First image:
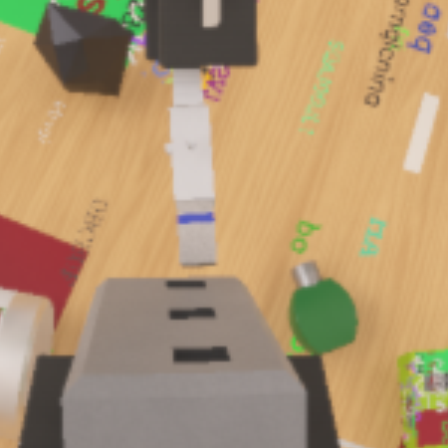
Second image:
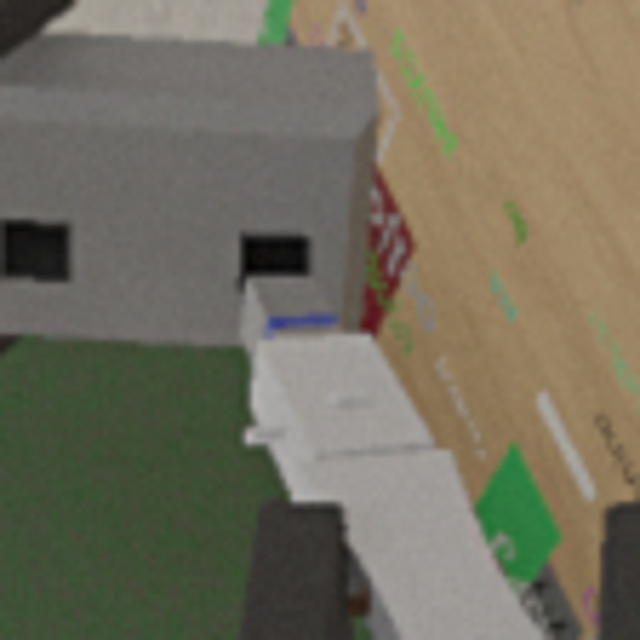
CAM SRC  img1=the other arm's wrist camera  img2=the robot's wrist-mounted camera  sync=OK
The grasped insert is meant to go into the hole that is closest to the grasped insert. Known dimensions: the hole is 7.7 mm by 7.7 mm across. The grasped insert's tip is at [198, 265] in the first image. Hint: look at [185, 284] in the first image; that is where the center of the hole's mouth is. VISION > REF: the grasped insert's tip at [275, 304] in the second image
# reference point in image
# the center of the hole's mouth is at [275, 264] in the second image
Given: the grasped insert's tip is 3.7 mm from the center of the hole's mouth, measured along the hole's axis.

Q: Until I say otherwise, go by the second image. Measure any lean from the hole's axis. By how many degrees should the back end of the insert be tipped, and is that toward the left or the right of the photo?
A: 15.6°, toward the left.
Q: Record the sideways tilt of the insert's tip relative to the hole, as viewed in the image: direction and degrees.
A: Left, 15.6°
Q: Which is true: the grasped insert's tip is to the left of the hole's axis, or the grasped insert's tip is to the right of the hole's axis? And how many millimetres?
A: 0 mm
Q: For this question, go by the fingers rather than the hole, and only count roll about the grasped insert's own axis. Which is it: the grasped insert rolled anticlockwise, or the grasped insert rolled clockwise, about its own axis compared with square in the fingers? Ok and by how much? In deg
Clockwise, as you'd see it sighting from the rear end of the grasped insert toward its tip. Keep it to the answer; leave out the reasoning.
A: 9.9 deg clockwise
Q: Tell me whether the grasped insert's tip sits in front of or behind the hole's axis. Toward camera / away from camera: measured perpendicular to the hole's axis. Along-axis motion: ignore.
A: Behind
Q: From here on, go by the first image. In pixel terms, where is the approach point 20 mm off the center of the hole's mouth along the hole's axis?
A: [184, 183]
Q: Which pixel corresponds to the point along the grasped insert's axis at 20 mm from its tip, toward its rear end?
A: [193, 165]
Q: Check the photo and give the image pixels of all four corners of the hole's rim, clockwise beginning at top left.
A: [165, 280], [204, 280], [206, 287], [166, 288]
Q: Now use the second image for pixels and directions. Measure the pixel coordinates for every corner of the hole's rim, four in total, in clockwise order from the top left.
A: [240, 231], [312, 235], [308, 295], [237, 292]
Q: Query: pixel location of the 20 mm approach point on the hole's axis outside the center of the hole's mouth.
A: [277, 377]
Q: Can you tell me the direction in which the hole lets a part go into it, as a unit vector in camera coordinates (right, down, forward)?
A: [-0.13, -0.38, 0.91]
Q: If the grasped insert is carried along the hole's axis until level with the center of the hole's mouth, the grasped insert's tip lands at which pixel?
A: [274, 284]
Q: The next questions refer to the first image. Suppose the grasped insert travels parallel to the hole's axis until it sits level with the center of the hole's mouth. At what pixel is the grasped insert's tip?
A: [199, 283]
